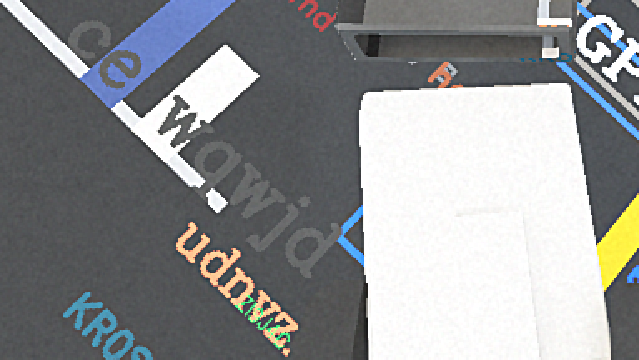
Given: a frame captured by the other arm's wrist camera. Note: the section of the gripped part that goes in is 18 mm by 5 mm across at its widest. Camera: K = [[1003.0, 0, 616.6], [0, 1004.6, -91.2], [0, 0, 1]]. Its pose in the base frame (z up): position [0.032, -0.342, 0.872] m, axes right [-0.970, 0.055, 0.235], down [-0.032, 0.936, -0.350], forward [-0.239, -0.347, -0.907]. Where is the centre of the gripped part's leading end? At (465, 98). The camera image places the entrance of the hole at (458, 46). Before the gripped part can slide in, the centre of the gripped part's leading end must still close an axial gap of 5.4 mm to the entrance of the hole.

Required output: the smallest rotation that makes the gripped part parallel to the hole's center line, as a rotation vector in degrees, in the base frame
[-6, 2, -9]

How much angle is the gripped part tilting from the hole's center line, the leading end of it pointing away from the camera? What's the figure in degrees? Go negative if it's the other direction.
5

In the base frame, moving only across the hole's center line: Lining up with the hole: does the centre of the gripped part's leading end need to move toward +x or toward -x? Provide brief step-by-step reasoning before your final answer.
Move to the right ≈ -1.0 mm, along [-0.99, 0.09, 0.08]
Move further from the camera ≈ 1.4 mm, along [-0.06, 0.16, -0.99]
x: -1.0 × -0.99 + 1.4 × -0.06 = 0.9 mm
Answer: +x

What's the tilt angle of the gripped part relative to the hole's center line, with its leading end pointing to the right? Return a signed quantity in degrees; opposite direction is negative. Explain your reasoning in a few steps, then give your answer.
Leading end at (465, 98)
20 mm back along its center line: (490, 336)
If it were straight, that would be at (445, 343)
The difference has a component of 43.9 px to the right
At about 12.94 px/mm, that's 43.9 / 12.94 = 3.4 mm
Its tail end leans asin(3.4 / 20) = 10° that way, so its leading end points to the left
Answer: -10

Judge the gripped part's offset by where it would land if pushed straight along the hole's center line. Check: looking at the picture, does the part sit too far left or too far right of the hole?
Too far right

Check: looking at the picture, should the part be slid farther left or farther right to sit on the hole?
Farther left

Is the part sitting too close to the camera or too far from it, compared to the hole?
Too close

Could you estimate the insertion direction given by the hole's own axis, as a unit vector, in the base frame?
[-0.10, -0.98, -0.15]

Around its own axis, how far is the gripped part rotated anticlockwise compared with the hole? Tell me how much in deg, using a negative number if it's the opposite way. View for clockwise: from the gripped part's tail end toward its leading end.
-16

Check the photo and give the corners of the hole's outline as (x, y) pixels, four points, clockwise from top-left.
(352, 34), (557, 35), (560, 58), (365, 56)

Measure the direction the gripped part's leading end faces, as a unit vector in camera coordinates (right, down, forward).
[-0.18, -0.82, 0.55]

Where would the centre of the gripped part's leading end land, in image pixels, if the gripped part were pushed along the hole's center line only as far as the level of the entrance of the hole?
(470, 41)

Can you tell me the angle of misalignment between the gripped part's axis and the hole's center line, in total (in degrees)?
11°
